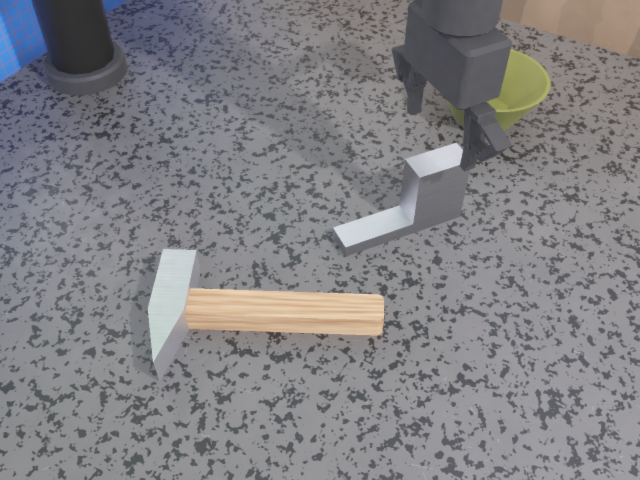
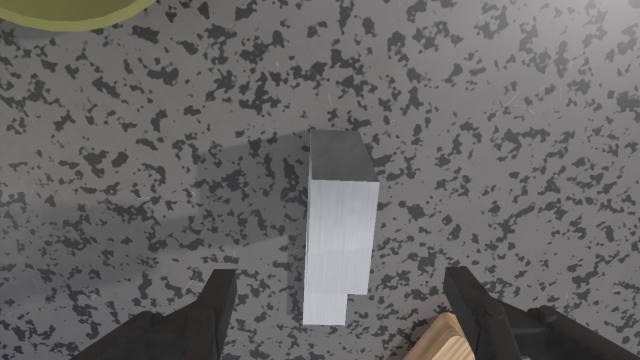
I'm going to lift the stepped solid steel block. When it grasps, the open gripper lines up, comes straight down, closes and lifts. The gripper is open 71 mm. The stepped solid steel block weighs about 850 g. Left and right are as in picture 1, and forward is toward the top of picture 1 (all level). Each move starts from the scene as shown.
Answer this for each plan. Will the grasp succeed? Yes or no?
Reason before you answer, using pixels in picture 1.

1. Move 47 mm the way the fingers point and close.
Open fingertips: (410, 156) and (455, 206)
Their height above the table: 45 mm
Way in: clear.
The fingers overlap it by 24 mm from their tips.
Width at the pads: 25 mm
Once gripped, the pads press on it head-on.
Weight: about 850 g
Center of mass: (421, 197), 10 mm horizontally from the middle of where it's gripped
The pads can hold that.
Answer: Yes

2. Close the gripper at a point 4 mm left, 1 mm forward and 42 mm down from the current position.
Open fingertips: (406, 150) and (451, 200)
Their height above the table: 50 mm
Way in: clear.
The fingers overlap it by 19 mm from their tips.
Width at the pads: 26 mm
Once gripped, the pads press on it head-on.
Weight: about 850 g
Center of mass: (421, 197), 6 mm horizontally from the middle of where it's gripped
The pads can hold that.
Answer: Yes

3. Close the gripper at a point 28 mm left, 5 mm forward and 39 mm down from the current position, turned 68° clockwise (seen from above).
Open fingertips: (374, 191) and (423, 149)
Their height above the table: 53 mm
Way in: clear.
The fingers overlap it by 13 mm from their tips.
They only catch its edge, so the first finger pushes it aside.
Answer: No
